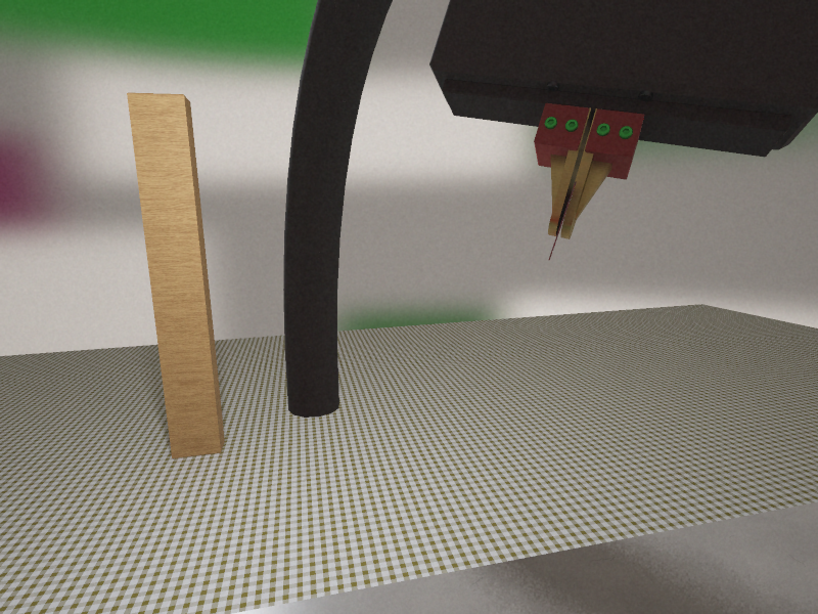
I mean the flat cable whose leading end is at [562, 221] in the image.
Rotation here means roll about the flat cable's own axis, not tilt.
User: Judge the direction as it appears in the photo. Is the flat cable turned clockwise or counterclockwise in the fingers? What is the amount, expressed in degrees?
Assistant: Clockwise, 4 deg
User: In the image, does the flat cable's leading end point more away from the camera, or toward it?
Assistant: Toward
